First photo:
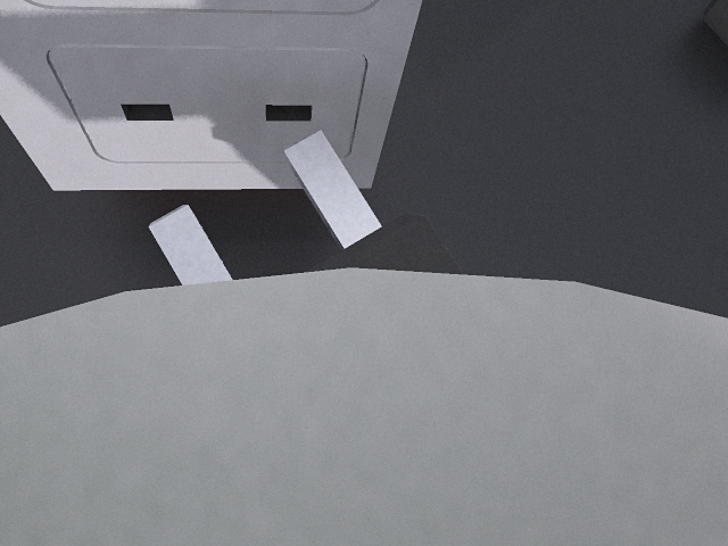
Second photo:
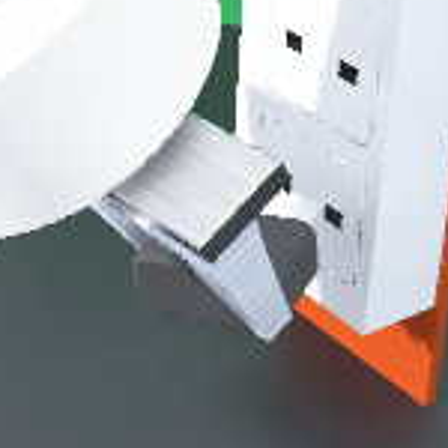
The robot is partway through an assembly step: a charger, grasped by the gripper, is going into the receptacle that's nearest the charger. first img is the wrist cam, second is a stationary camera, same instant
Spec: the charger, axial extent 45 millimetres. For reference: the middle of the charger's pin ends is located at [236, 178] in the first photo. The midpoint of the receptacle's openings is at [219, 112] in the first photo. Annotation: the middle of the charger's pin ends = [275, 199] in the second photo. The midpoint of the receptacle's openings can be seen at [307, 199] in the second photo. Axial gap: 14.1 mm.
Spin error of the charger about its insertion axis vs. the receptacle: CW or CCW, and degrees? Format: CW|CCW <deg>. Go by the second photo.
CCW 6

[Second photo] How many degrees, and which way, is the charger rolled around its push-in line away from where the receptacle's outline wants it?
6° counterclockwise.

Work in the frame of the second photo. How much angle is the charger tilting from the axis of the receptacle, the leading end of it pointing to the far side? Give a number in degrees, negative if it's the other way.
21

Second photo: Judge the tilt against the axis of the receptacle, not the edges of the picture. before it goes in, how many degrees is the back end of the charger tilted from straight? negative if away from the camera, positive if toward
+21°

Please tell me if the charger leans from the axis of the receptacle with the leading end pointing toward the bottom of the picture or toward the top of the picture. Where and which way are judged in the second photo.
Up

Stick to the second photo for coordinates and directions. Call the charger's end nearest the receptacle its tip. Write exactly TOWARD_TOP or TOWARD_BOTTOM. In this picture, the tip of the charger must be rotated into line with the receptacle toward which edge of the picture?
TOWARD_BOTTOM

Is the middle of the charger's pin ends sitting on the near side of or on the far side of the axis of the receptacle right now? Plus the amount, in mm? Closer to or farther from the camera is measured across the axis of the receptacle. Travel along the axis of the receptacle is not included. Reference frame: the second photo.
Near side, 5.8 mm

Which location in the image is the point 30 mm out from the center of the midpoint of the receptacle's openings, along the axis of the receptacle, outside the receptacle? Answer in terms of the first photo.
[218, 294]

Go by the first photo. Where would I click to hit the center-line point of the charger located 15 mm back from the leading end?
[288, 265]

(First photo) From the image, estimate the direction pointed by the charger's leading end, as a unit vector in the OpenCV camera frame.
[-0.52, -0.84, 0.13]

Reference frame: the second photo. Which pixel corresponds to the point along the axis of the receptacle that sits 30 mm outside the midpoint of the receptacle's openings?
[219, 229]

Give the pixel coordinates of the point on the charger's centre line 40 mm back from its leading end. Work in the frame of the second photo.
[213, 283]

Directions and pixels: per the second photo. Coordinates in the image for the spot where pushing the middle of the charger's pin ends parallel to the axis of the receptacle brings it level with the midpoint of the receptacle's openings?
[316, 186]

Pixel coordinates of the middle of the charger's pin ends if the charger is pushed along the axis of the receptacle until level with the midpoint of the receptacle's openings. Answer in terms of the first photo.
[236, 94]

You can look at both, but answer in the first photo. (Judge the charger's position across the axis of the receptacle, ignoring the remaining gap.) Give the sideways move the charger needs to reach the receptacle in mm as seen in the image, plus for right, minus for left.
-2.6 mm
